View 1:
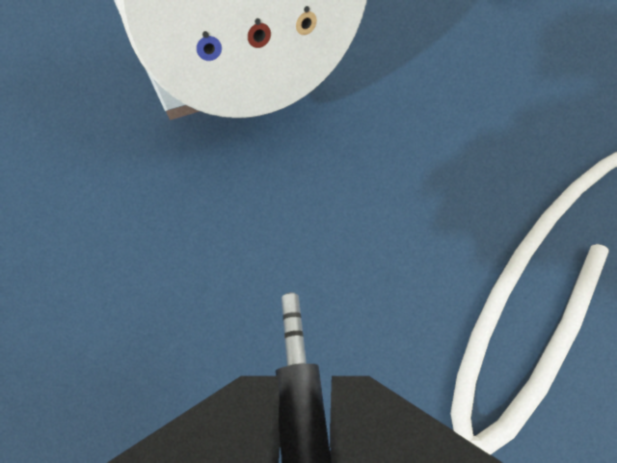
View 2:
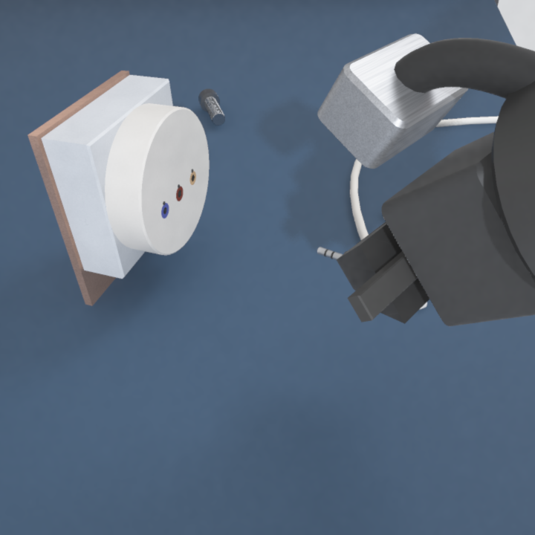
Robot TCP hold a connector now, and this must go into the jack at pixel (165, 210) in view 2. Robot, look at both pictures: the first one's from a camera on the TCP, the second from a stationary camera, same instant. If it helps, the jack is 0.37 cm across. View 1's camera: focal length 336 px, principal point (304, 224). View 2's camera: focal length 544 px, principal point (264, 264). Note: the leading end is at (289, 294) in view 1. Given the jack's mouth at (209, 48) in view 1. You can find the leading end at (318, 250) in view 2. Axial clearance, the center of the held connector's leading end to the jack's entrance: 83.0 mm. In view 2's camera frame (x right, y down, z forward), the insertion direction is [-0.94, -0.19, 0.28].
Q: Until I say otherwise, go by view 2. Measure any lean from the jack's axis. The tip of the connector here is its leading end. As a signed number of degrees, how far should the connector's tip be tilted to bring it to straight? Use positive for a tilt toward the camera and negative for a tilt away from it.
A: +16.3°

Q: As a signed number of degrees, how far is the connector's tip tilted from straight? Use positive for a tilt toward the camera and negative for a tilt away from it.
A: -16.3°

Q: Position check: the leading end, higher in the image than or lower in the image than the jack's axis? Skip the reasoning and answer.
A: lower

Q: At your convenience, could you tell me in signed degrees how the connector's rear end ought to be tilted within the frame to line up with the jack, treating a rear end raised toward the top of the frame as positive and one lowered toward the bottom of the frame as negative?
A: +7.3°

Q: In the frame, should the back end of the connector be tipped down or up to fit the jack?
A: up

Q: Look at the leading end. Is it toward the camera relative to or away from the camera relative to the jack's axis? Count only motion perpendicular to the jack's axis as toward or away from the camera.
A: toward

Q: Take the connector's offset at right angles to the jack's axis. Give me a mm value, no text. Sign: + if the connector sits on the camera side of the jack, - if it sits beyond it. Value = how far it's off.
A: 5.4
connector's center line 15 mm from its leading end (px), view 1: (297, 374)
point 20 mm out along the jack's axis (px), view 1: (228, 88)
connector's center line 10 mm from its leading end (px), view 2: (337, 256)
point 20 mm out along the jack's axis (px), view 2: (200, 217)
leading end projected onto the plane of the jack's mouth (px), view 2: (158, 220)
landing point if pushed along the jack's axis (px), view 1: (186, 57)

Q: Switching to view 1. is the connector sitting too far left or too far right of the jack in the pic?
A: too far left
